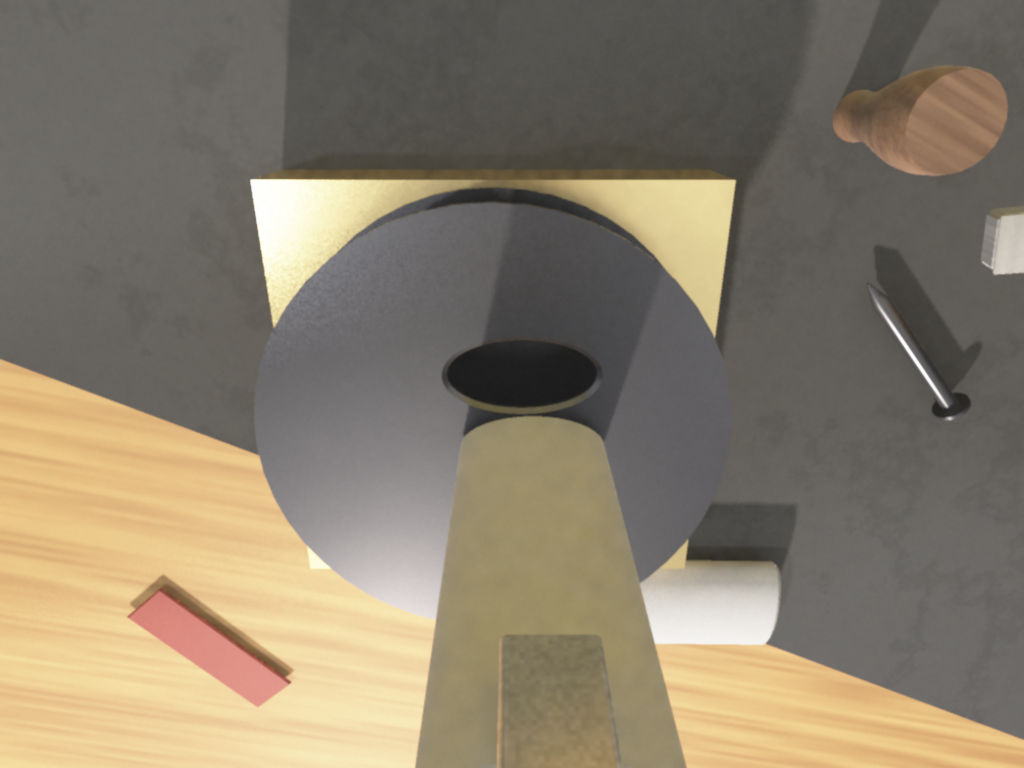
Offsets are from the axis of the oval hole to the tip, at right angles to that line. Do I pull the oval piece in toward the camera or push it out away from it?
Pull it in toward the camera, 16.0 mm.
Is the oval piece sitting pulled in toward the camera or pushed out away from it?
Pushed out away from the camera, 16.0 mm.
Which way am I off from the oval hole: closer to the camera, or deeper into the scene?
Deeper into the scene.
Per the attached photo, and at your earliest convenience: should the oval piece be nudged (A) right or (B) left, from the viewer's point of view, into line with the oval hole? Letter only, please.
B
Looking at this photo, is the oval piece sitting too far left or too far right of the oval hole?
It's sitting too far right.
